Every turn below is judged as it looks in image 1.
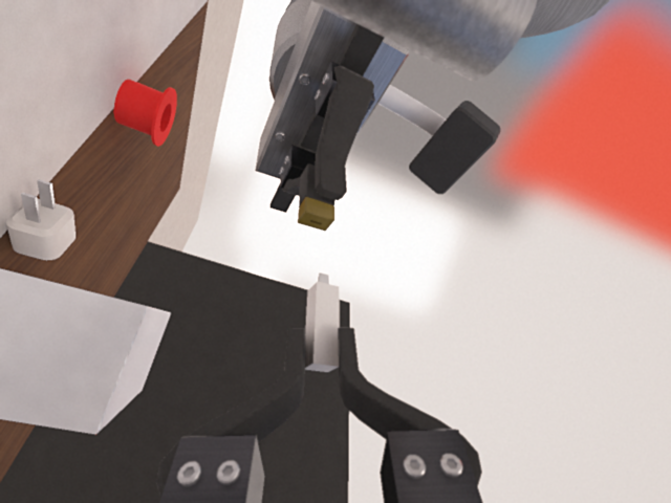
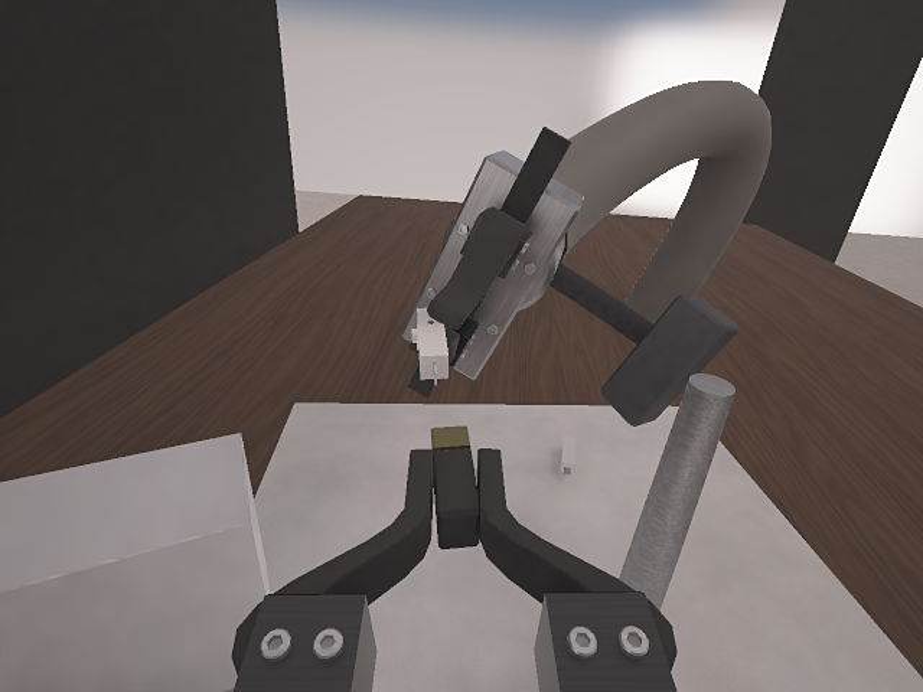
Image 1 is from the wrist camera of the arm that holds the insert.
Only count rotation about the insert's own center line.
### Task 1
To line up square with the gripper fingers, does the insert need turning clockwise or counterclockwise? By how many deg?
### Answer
24° counterclockwise
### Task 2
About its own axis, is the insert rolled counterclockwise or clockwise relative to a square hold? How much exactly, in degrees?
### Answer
24° clockwise
